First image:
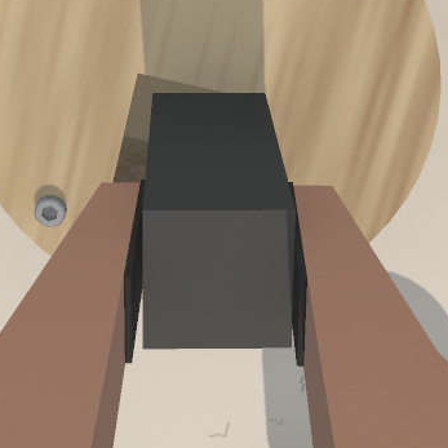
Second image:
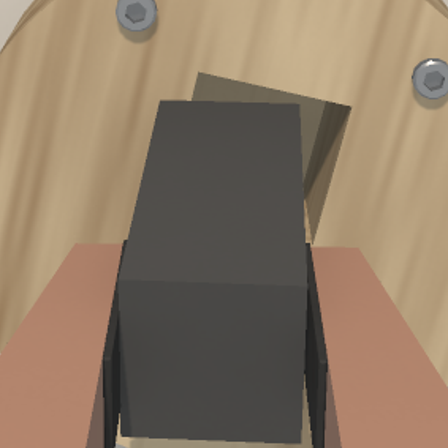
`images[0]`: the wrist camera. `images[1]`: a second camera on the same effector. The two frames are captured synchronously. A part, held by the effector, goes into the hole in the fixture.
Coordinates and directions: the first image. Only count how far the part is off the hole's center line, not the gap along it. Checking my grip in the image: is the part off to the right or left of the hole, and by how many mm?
Right, 4.3 mm

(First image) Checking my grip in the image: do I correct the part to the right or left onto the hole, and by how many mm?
Left, 4.3 mm

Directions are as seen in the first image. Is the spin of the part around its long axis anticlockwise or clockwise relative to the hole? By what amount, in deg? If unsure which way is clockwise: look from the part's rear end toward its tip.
anticlockwise, 13°

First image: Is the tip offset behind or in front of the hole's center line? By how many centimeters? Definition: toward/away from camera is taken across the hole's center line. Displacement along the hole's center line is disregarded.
in front, 0.05 cm

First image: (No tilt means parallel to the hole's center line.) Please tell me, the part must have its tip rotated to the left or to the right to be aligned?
To the right.

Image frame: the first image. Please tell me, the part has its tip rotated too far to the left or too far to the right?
Too far to the left.

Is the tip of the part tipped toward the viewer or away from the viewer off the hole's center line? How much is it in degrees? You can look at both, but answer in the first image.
away, 3°

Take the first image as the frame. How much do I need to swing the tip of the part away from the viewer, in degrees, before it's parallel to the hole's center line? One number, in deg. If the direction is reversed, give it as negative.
-3

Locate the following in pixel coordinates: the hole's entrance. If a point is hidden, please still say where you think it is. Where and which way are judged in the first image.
[186, 144]

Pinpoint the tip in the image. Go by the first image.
[208, 145]

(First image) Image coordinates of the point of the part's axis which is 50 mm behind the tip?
[217, 272]

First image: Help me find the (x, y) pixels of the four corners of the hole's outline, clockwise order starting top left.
[137, 72], [262, 101], [232, 213], [111, 186]

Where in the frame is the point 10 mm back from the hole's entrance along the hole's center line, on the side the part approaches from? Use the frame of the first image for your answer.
[184, 167]

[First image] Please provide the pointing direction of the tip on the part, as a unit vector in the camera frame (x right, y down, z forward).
[-0.03, -0.21, 0.98]

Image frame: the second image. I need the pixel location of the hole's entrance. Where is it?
[256, 160]

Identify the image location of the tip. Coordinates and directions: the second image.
[228, 165]

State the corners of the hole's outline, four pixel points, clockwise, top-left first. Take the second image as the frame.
[198, 71], [352, 106], [312, 246], [163, 213]

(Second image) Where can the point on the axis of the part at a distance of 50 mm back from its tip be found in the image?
[212, 352]

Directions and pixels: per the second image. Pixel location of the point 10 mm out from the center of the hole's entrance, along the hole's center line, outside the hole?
[258, 186]

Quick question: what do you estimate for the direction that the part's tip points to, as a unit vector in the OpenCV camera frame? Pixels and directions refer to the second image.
[0.05, -0.32, 0.95]

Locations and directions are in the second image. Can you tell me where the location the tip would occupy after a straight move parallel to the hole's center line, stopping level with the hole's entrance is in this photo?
[228, 162]

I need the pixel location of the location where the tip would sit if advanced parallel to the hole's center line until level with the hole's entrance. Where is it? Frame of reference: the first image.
[208, 143]

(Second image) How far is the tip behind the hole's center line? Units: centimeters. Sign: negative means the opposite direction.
+0.01
